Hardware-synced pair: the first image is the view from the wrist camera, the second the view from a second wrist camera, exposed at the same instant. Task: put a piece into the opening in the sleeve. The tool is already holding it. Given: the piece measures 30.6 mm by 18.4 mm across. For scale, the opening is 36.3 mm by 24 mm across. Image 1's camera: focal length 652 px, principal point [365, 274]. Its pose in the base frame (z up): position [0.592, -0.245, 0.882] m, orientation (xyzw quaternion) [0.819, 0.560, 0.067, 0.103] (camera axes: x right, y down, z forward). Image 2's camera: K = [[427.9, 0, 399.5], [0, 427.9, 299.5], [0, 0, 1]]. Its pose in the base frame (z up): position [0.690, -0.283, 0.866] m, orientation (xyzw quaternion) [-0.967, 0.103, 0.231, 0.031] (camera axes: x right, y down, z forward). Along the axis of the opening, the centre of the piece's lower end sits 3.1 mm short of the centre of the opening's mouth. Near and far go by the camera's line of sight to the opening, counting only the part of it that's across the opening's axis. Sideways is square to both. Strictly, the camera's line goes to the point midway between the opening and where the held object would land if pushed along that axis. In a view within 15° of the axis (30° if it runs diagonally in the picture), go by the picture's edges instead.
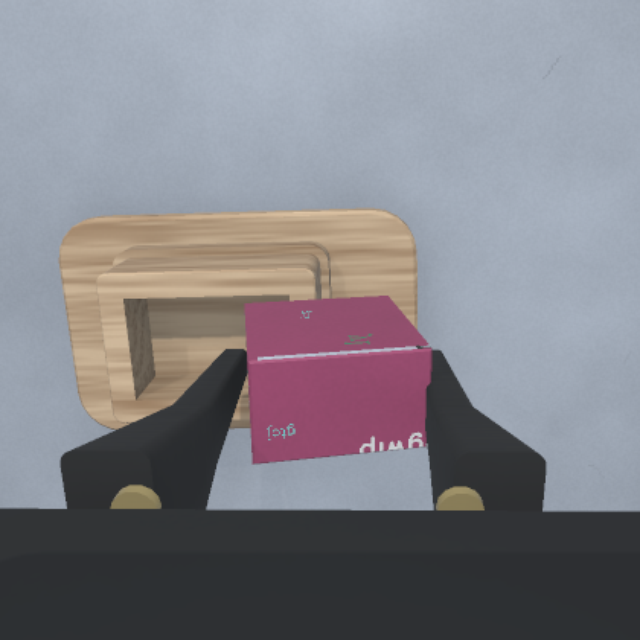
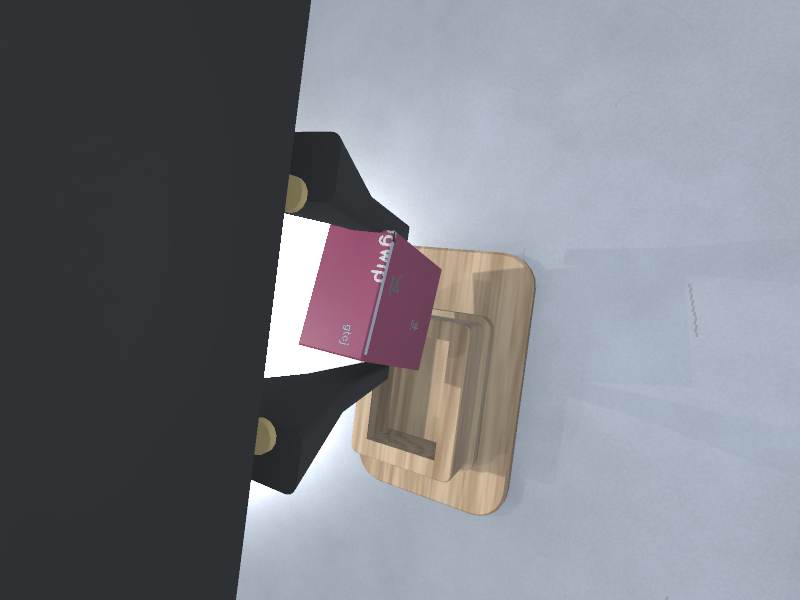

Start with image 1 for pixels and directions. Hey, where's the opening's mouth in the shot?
[210, 348]
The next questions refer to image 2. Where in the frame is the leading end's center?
[403, 314]
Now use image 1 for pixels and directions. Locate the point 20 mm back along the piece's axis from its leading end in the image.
[331, 375]
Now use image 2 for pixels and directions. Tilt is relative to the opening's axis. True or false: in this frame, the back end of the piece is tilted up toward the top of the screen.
True
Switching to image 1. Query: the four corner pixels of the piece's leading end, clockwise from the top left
[246, 304], [385, 296], [385, 372], [250, 382]
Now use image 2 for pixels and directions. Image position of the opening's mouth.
[405, 392]
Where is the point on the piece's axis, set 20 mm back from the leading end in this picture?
[372, 300]
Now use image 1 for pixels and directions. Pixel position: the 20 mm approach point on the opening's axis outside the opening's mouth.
[186, 385]
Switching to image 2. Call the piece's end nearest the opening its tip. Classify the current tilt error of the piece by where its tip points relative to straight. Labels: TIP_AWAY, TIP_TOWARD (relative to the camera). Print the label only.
TIP_AWAY
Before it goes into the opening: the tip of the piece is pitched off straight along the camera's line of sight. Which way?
Away from the lens
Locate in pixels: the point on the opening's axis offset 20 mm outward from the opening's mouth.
[373, 405]
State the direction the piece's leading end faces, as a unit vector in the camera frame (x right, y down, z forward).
[0.42, 0.21, 0.89]
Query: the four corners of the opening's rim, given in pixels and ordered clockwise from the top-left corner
[379, 328], [449, 341], [434, 460], [366, 438]
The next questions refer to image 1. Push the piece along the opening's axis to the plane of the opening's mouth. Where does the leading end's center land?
[319, 334]
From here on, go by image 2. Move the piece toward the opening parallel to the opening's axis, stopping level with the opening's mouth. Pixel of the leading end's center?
[407, 314]
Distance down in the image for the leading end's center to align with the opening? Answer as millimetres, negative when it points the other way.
23.5
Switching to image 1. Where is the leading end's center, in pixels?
[318, 339]
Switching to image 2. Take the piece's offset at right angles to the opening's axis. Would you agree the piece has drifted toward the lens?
Yes
